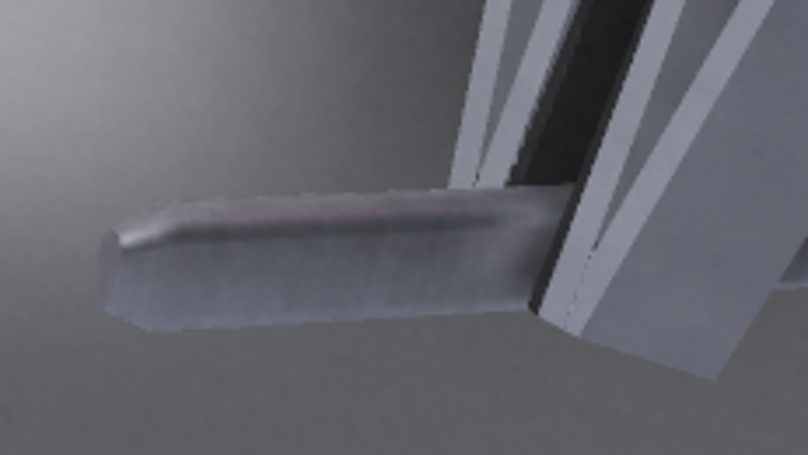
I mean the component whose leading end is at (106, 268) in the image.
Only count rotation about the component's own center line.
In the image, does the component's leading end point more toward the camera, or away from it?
toward

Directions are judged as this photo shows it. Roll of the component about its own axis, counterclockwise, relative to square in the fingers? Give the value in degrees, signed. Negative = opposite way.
-11
